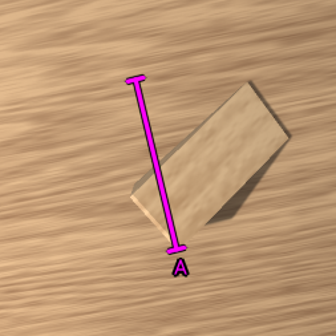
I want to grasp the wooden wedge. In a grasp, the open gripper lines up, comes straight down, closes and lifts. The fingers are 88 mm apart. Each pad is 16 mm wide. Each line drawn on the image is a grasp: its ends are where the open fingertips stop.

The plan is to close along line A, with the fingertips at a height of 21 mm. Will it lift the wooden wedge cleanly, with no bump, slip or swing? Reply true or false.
true
